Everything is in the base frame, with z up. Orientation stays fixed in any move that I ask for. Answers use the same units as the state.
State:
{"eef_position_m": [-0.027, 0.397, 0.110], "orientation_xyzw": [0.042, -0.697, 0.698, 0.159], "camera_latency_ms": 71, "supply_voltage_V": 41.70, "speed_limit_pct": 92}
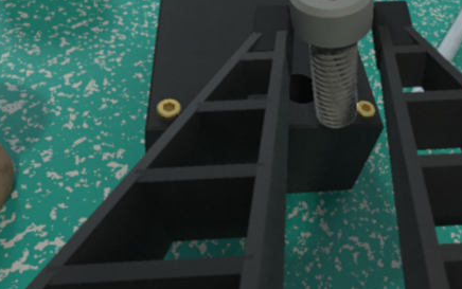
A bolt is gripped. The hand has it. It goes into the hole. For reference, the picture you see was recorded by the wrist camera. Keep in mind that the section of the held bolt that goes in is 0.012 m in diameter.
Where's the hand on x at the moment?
-0.027
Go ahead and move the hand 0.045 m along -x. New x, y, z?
[-0.072, 0.397, 0.110]
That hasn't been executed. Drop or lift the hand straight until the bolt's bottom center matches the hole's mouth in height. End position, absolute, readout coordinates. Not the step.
[-0.027, 0.397, 0.102]
